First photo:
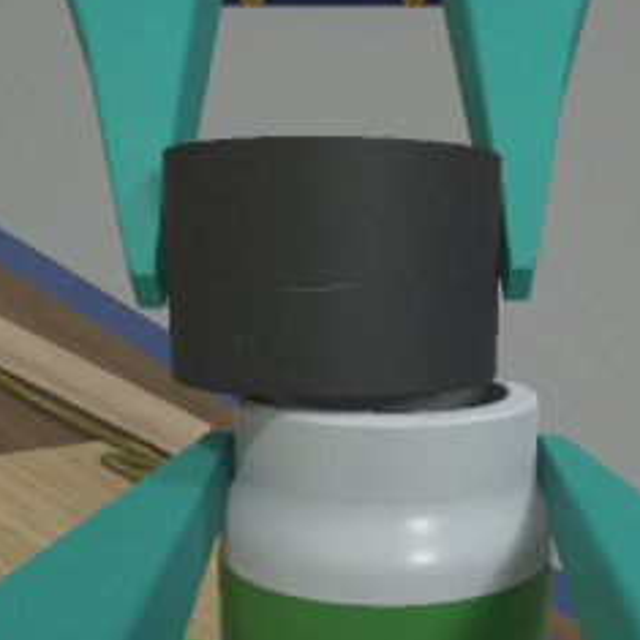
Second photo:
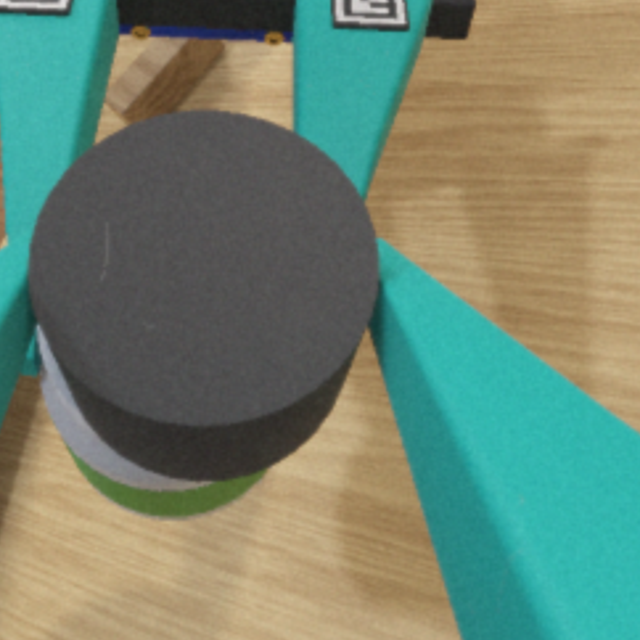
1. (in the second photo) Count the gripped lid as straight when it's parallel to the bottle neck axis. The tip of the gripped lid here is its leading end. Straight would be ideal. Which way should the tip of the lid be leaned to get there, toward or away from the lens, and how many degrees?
Toward the lens, 2°
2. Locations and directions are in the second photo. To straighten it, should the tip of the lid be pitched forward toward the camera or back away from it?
The tip should be pitched forward toward the camera.
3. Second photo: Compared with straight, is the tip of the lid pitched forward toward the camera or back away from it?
The tip is pitched back away from the camera.
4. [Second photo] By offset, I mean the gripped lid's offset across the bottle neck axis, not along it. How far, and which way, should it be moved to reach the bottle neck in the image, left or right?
6.3 mm left
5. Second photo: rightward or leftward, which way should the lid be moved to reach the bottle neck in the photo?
leftward
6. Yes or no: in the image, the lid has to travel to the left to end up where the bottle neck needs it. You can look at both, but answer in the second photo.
Yes
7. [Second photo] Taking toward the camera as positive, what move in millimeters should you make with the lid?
-5.4 mm
